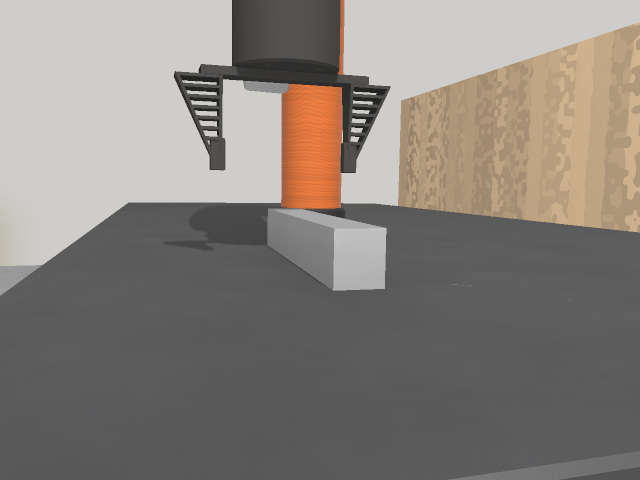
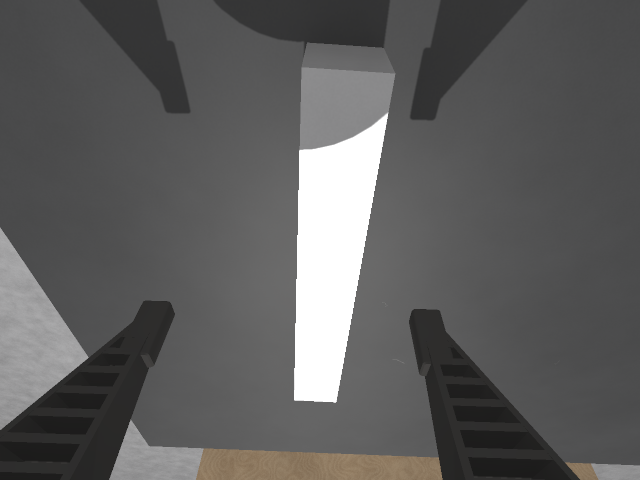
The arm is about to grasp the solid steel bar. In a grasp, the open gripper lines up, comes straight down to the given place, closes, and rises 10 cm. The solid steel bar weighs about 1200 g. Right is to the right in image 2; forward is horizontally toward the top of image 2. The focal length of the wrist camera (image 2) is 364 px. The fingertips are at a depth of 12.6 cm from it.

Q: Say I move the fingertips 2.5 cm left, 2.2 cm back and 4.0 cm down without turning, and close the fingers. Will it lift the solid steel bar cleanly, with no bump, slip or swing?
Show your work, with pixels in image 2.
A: Open fingertips: (160, 270) and (334, 275)
Their height above the table: 1.9 cm
Way in: a finger hits the solid steel bar at (354, 297).
Answer: No.

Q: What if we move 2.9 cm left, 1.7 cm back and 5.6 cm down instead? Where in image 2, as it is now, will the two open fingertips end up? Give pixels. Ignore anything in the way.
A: (161, 239) and (327, 244)
